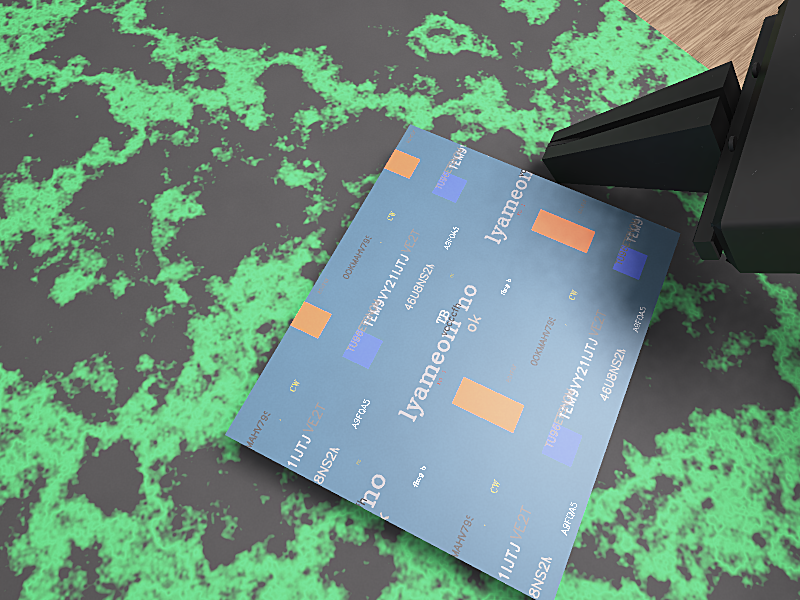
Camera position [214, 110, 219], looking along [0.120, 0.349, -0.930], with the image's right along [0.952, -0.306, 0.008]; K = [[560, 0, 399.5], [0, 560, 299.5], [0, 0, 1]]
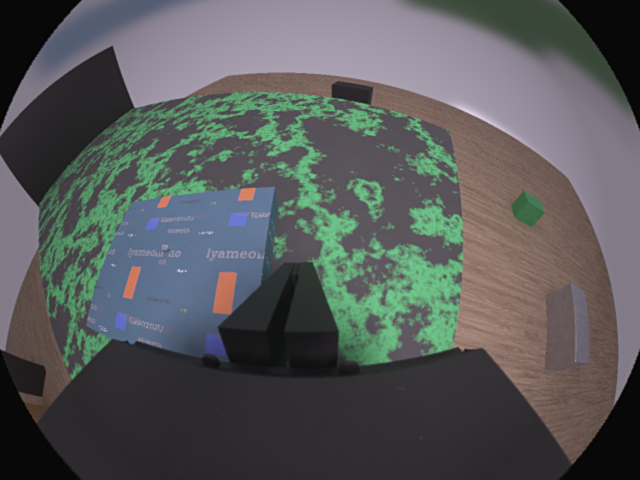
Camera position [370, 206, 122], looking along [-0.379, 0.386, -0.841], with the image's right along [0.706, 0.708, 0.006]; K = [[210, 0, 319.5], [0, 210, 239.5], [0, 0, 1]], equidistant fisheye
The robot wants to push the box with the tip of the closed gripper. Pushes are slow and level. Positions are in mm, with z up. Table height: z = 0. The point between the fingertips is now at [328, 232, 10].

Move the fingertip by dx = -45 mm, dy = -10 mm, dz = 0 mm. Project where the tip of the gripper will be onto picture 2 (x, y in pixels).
[243, 237]

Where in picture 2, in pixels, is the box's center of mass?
[168, 267]

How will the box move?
It slides, and turns counterclockwise by about 5° (seen from above).

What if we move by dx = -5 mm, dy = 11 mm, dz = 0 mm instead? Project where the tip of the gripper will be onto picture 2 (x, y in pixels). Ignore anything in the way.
[306, 256]

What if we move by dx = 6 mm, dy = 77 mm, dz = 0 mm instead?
[384, 209]
